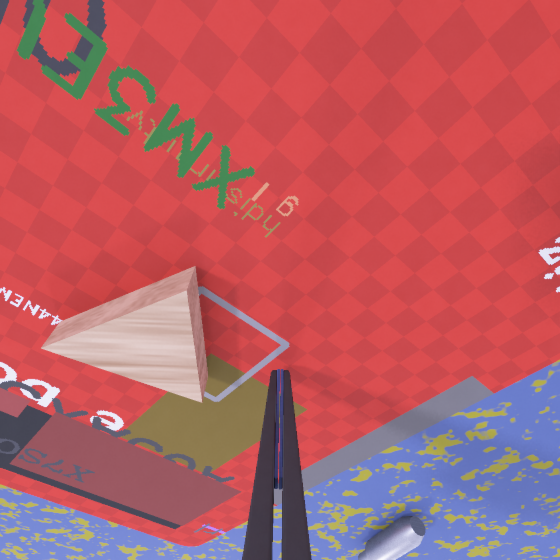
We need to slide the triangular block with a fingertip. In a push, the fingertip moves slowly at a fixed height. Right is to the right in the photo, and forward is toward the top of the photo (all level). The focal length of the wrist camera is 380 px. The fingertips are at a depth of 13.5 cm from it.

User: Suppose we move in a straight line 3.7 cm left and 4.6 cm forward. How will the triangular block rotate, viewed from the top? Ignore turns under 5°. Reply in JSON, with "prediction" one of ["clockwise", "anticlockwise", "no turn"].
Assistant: {"prediction": "anticlockwise"}
